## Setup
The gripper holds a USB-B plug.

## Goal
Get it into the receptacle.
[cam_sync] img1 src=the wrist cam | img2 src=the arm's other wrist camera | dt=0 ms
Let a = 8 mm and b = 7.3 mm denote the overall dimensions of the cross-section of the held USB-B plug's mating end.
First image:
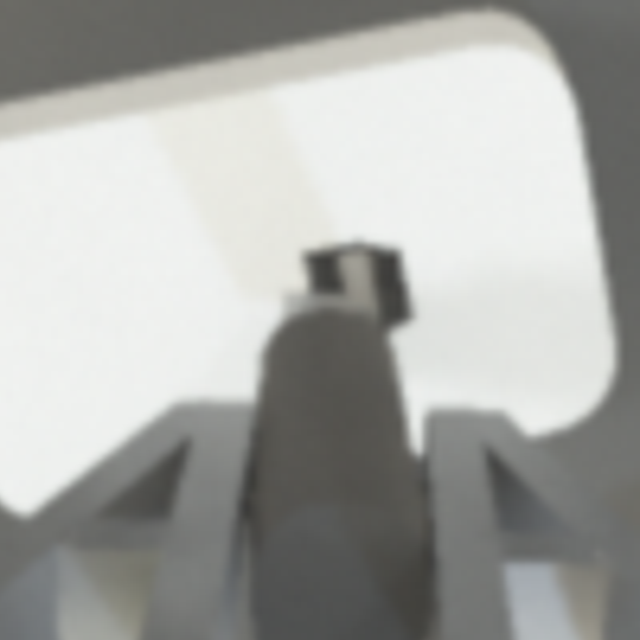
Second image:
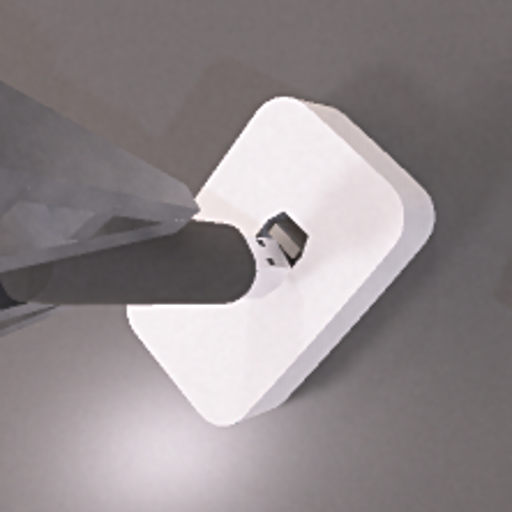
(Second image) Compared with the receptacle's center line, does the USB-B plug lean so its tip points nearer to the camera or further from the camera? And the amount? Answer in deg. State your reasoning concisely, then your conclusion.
If it were straight, the USB-B plug would be seen about 31° from end-on
It's seen about 32° from end-on
Its tail end leans 32 - 31 = 1° further from the camera, so its tip points nearer to the camera
=> 1° nearer
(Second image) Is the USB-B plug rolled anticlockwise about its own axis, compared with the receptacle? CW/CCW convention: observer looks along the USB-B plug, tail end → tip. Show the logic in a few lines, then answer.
Across its tip, its midline runs from (257, 245) to (278, 287)
Matched to the receptacle, that would run from (253, 249) to (282, 283)
So it's rolled about 13° clockwise
=> no
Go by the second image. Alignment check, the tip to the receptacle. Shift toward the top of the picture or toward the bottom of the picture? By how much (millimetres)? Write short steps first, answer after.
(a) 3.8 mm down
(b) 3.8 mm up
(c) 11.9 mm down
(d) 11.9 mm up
Tip at (267, 266), receptacle at (281, 241)
Gap along the axis ≈ 3.7 mm
Pushed straight in, it lands at (278, 264)
Its miss has a component of 23.2 px toward the bottom of the picture
Scale that way ≈ 6.04 px/mm
Offset = 23.2 / 6.04 = 3.8 mm
=> b
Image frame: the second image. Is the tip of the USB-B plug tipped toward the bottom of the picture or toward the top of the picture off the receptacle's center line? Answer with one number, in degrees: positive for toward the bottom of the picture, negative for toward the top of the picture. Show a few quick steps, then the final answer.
Tip at (267, 266)
30 mm back along its center line: (149, 259)
If it were straight, that would be at (153, 279)
The difference has a component of 19.7 px toward the top of the picture
At about 7.5 px/mm, that's 19.7 / 7.5 = 2.6 mm
Its tail end leans asin(2.6 / 30) = 5° that way, so its tip points toward the bottom of the picture
=> 5
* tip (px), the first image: (324, 340)
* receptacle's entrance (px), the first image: (359, 292)
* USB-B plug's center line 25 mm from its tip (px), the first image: (331, 439)
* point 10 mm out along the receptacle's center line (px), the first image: (359, 334)
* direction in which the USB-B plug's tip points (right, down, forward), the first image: [-0.04, -0.27, 0.96]
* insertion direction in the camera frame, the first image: [-0.01, -0.34, 0.94]
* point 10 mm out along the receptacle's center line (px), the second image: (250, 243)
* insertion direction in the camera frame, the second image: [0.66, -0.01, 0.75]
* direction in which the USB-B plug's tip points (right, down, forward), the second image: [0.68, 0.07, 0.73]
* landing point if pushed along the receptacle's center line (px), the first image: (325, 325)
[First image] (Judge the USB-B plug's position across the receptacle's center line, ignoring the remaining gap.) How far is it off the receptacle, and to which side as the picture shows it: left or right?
2.7 mm to the left
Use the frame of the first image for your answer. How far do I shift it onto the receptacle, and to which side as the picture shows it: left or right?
2.7 mm to the right
